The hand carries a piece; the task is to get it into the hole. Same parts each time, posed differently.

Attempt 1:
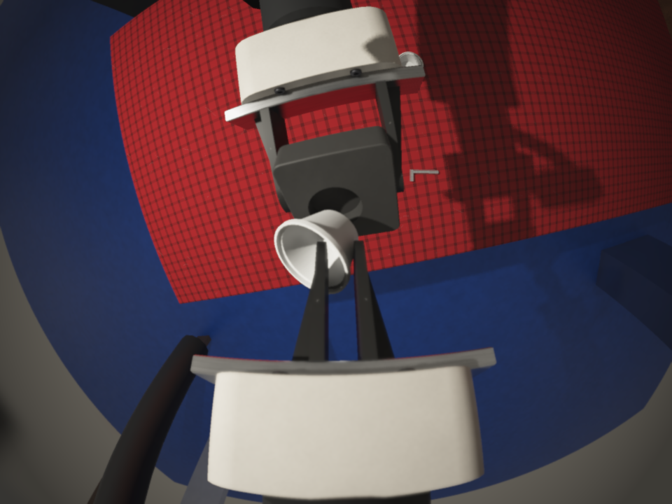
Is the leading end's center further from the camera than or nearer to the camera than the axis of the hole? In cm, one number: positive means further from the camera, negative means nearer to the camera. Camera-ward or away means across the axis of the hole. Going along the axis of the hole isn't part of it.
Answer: 0.50

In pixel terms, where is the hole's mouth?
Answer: (335, 208)

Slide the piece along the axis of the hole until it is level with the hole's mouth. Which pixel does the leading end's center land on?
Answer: (335, 216)

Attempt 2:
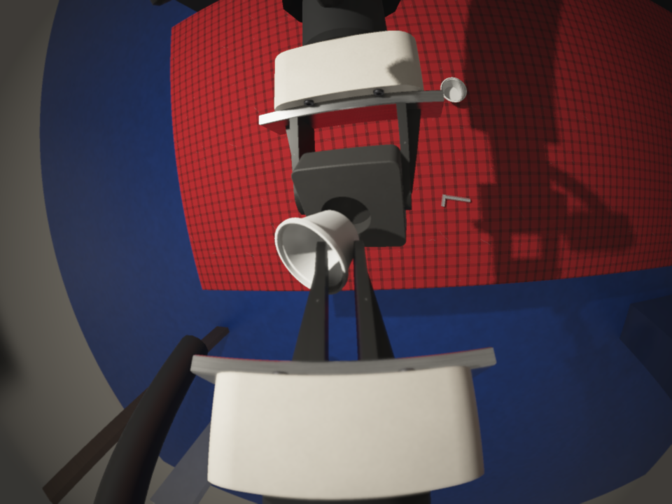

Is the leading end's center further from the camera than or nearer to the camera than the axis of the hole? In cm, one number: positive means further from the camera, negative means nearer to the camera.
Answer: -0.27

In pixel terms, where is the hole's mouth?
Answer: (345, 217)

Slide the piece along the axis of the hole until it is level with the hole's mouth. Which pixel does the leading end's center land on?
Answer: (342, 211)

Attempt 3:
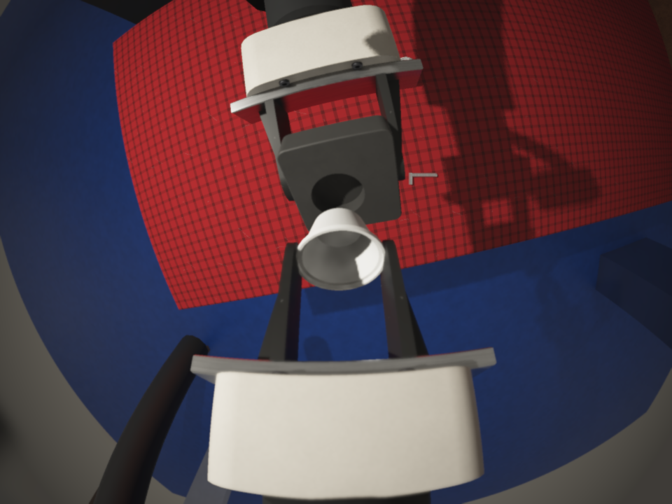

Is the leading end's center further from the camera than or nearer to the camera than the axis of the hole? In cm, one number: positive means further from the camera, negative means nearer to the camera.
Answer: 0.80

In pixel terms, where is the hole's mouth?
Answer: (338, 195)

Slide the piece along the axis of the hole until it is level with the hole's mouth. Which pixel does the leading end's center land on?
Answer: (338, 209)

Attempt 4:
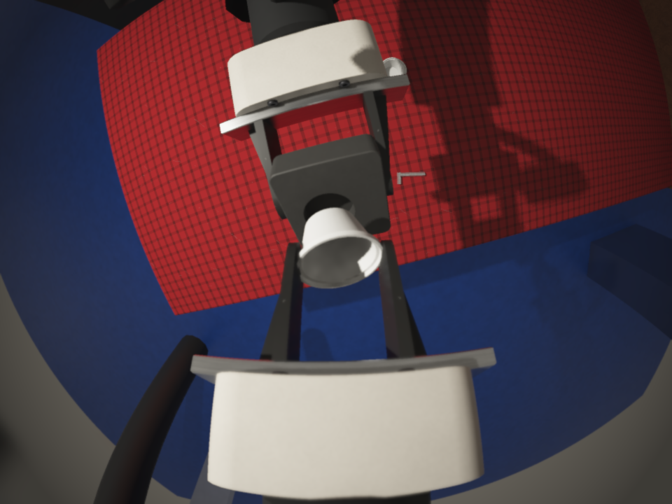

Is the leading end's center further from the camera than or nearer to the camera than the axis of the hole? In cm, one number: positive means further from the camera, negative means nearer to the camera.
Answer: -0.30

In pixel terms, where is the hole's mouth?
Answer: (329, 213)

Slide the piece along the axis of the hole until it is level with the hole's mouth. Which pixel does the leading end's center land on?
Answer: (329, 208)

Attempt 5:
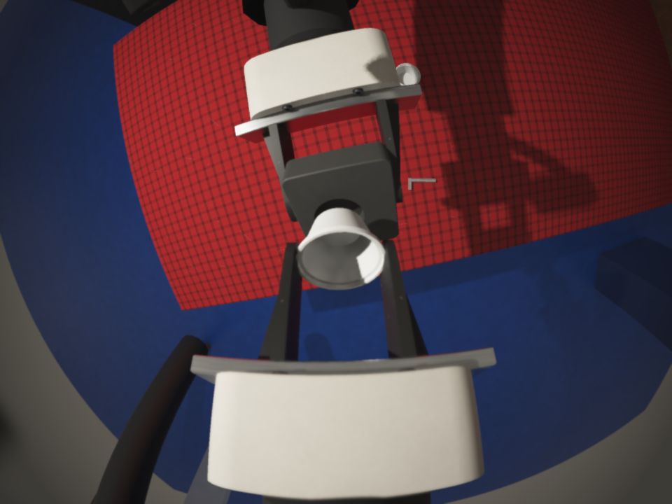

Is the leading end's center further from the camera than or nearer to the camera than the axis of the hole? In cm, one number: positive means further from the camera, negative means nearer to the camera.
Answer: -0.55

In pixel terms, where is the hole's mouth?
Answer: (339, 218)

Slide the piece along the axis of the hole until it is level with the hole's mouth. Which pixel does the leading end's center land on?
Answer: (338, 209)

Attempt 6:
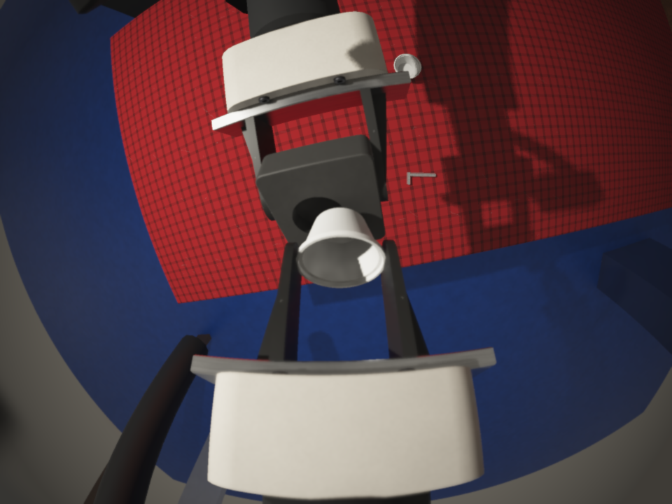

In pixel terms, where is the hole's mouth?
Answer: (319, 217)

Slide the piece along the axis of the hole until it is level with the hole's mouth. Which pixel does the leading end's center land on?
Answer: (339, 218)

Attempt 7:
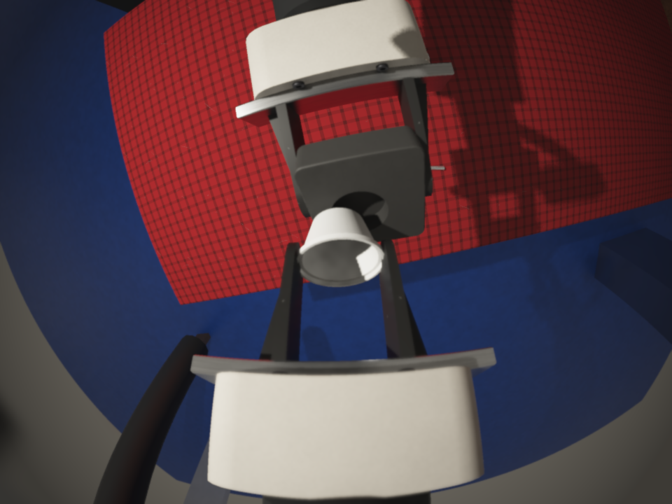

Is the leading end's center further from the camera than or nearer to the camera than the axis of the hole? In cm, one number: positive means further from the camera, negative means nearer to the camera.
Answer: 0.62

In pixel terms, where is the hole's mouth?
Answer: (359, 213)

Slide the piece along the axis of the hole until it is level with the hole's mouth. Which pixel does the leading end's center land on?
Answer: (337, 225)
